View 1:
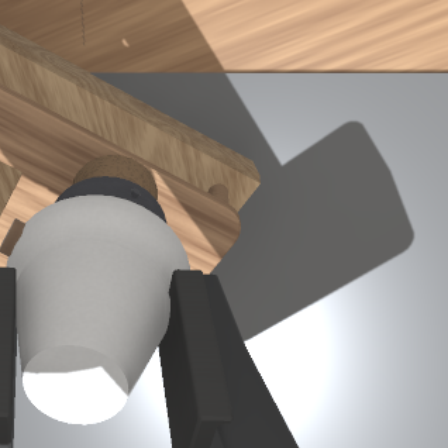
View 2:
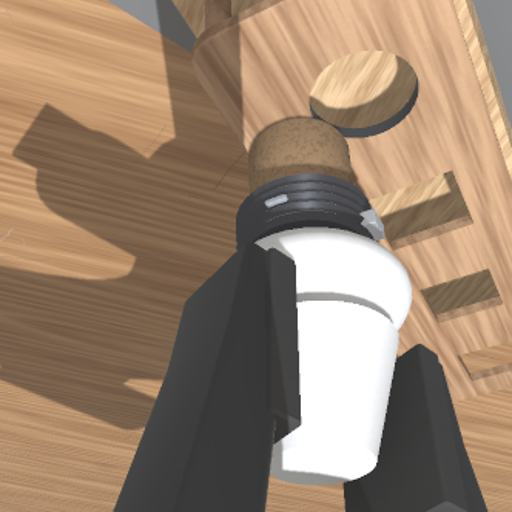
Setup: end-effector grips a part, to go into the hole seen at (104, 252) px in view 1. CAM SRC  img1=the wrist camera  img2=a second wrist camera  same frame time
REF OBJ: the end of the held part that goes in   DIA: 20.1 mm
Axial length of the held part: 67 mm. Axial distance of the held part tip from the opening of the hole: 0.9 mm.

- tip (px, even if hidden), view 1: (114, 193)
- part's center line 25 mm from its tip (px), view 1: (102, 250)
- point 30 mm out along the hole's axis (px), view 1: (90, 328)
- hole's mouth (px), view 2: (363, 96)
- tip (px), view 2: (298, 153)
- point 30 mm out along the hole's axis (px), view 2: (384, 219)
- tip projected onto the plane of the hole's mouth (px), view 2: (298, 150)
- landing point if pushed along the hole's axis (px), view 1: (114, 191)
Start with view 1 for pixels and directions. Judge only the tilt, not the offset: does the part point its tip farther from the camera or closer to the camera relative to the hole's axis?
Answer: farther
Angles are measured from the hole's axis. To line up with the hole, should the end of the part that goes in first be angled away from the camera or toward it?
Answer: toward
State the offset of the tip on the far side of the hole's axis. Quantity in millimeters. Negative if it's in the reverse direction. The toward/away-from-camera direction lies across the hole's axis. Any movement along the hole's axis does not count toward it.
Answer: -17.4
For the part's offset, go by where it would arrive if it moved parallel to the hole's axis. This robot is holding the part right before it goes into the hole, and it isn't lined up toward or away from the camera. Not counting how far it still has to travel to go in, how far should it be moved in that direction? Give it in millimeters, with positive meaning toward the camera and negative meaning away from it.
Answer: -17.4 mm
